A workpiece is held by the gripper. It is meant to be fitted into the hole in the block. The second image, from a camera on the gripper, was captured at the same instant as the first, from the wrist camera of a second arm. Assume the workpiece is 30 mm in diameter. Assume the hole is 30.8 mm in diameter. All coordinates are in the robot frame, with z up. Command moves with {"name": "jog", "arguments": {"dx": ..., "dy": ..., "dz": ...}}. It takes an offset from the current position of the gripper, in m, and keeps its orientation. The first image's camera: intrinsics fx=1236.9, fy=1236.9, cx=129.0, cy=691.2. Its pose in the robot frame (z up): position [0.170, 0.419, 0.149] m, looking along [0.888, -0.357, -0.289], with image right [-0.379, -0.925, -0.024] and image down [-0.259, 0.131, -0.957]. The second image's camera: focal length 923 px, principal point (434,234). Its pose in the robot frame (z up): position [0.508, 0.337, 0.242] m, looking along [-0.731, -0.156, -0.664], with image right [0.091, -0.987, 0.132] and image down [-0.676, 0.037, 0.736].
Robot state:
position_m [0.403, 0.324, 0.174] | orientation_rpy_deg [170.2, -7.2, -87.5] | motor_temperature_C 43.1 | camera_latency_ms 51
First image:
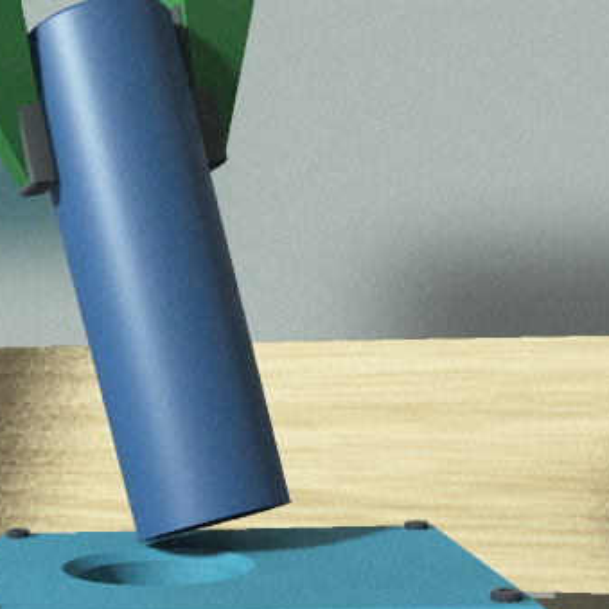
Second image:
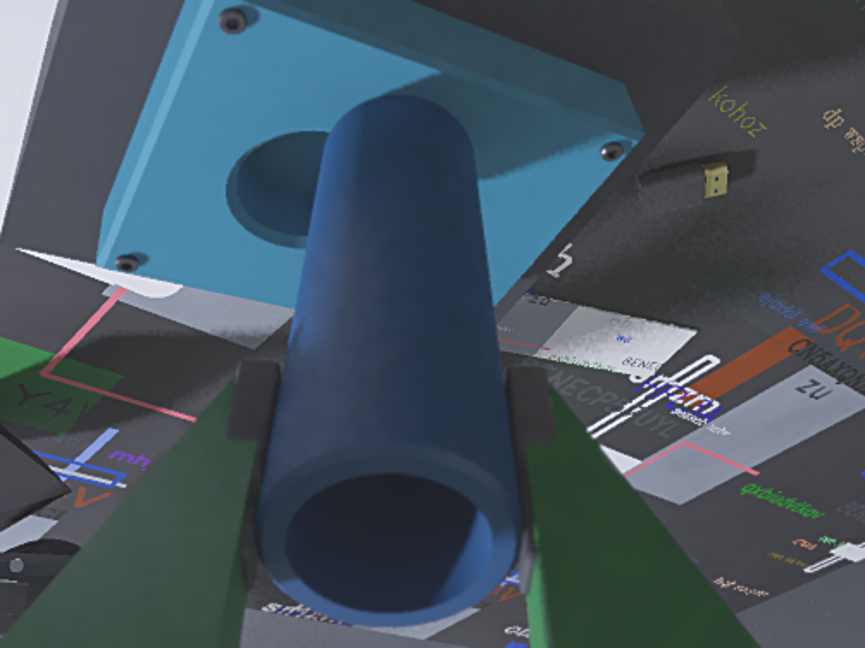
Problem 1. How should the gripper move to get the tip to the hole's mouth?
{"name": "jog", "arguments": {"dx": -0.012, "dy": 0.017, "dz": -0.005}}

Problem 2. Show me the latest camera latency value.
51 ms
